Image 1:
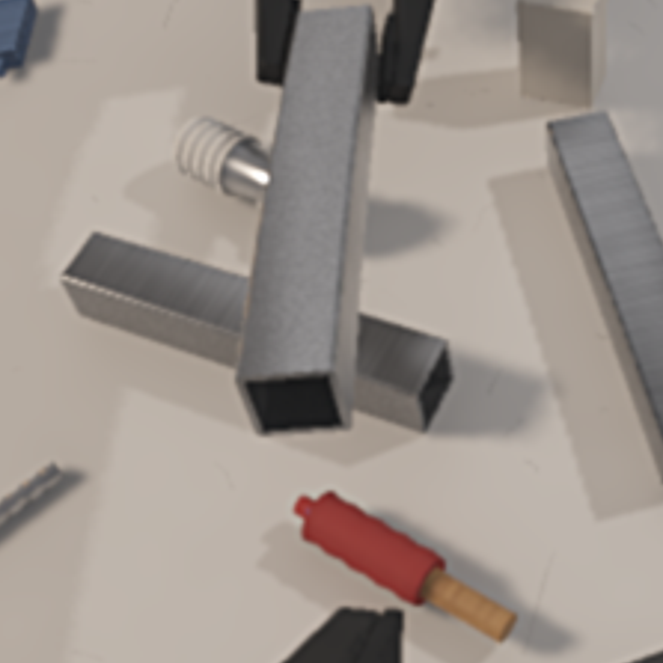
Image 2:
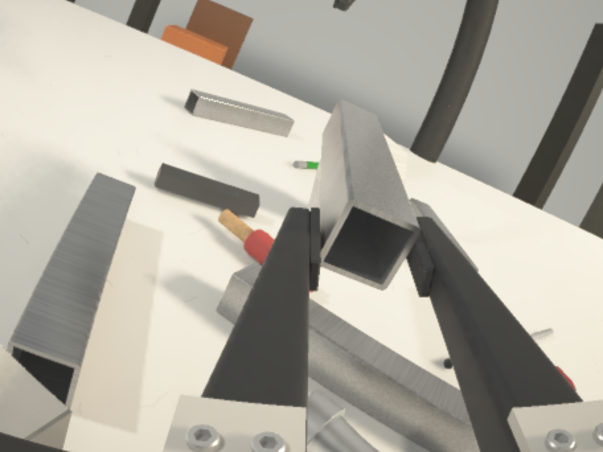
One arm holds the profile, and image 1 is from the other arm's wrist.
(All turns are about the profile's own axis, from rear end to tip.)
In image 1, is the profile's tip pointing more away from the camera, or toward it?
toward

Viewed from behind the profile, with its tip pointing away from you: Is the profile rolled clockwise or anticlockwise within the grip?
clockwise
